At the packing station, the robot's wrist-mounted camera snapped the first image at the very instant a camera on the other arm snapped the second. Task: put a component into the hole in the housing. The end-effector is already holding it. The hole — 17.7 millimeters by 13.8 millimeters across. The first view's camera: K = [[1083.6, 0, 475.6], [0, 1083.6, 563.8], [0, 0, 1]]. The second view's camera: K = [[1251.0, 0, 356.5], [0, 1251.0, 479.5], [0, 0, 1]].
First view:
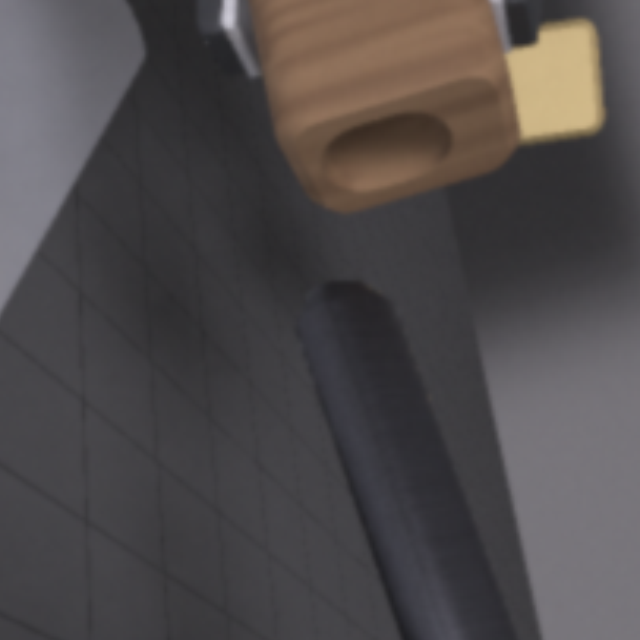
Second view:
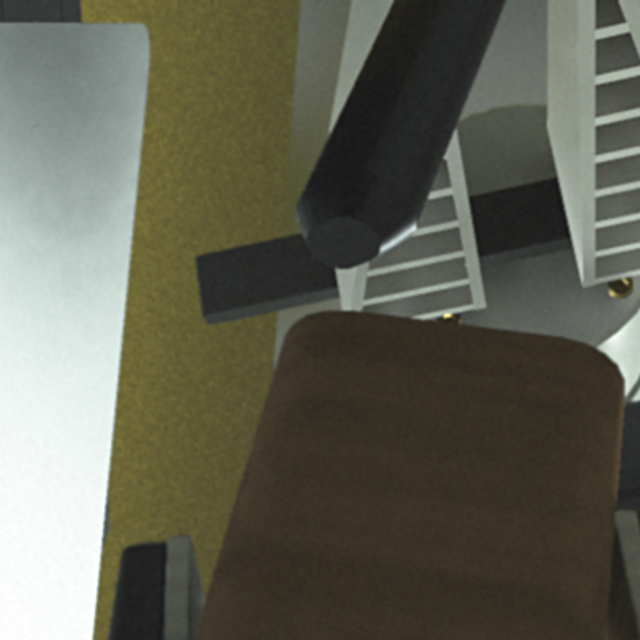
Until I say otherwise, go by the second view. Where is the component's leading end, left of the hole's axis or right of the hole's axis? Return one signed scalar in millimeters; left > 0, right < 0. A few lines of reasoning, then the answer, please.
Leading end at (343, 244), hole at (424, 396)
Gap along the axis ≈ 16.3 mm
Pushed straight in, it lands at (310, 362)
Its miss has a component of 118.9 px left
Scale that way ≈ 10.6 px/mm
Offset = 118.9 / 10.6 = 11.2 mm
=> 11.2
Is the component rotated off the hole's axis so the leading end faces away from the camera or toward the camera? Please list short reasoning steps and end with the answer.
Leading end at (343, 244)
30 mm back along its center line: (423, 61)
If it were straight, that would be at (393, 66)
The difference has a component of 13.1 px toward the camera
At about 7.43 px/mm, that's 13.1 / 7.43 = 1.8 mm
Its back end leans asin(1.8 / 30) = 3° that way, so its leading end points away from the camera
=> away
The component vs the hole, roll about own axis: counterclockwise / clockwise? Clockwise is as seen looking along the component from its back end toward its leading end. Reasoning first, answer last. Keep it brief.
Across its leading end, its midline runs from (323, 223) to (362, 264)
Matched to the hole, that would run from (342, 221) to (344, 265)
So it's rolled about 40° clockwise
=> clockwise
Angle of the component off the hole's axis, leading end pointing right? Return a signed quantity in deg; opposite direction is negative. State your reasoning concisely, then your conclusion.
Leading end at (343, 244)
30 mm back along its center line: (423, 61)
If it were straight, that would be at (393, 66)
The difference has a component of 28.4 px right
At about 8.71 px/mm, that's 28.4 / 8.71 = 3.3 mm
Its back end leans asin(3.3 / 30) = 6° that way, so its leading end points left
=> -6
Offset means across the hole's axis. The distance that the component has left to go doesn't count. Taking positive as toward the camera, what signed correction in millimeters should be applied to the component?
-1.0 mm
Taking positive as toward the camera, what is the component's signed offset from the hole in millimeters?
+1.0 mm
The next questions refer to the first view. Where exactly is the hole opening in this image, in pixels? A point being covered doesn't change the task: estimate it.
(387, 152)
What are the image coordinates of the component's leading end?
(337, 293)
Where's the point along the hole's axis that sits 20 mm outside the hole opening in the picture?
(418, 285)
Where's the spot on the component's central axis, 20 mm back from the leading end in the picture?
(385, 428)
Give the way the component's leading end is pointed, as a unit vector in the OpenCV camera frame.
[-0.34, -0.91, 0.23]
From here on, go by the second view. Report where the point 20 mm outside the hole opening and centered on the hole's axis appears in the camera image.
(453, 251)
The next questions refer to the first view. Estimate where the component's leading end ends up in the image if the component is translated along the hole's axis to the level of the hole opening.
(314, 188)
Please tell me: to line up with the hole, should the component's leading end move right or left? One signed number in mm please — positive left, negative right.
-10.4
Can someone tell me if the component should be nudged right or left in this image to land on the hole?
It should be nudged right.
